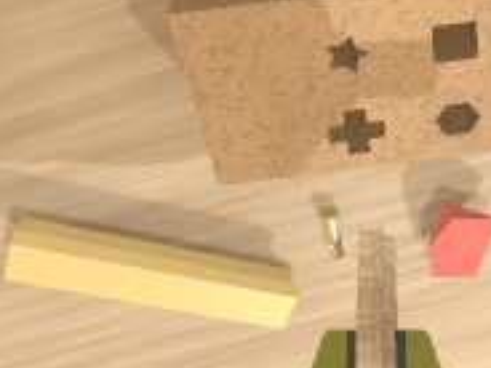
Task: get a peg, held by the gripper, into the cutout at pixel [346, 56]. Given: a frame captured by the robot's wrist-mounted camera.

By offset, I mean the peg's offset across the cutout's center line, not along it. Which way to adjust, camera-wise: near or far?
Near.

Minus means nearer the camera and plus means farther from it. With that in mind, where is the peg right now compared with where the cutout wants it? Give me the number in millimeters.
+20.6 mm

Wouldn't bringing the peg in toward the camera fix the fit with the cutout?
Yes

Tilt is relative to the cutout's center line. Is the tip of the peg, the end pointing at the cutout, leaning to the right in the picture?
Yes

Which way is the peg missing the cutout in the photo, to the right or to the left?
It's missing it to the right.
